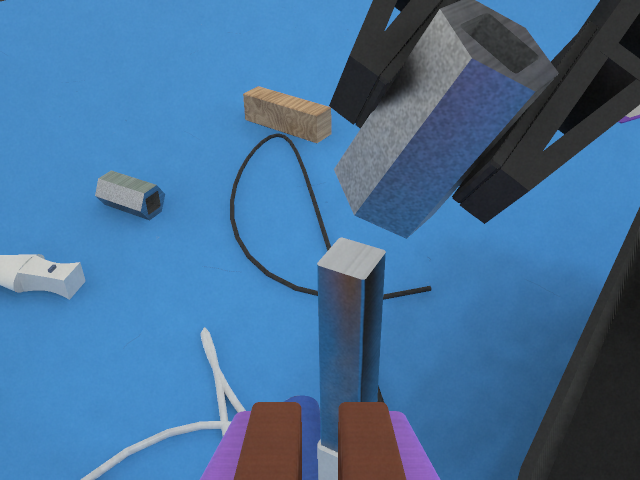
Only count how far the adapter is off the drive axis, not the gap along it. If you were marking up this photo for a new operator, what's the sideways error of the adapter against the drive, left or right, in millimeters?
Right, 5 mm

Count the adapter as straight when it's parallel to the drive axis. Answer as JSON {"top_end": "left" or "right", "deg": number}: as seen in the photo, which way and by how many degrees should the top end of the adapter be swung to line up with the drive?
{"top_end": "left", "deg": 27}

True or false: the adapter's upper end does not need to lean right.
true

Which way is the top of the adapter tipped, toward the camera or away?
toward

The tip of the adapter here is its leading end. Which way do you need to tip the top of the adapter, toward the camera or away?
away

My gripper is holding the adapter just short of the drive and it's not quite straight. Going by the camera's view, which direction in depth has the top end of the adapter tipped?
Toward the camera

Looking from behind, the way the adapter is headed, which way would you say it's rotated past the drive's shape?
Clockwise.

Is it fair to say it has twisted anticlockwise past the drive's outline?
No

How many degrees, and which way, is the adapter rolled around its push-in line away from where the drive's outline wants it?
8° clockwise.

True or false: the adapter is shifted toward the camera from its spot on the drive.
False

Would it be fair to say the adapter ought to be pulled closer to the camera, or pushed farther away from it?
pulled
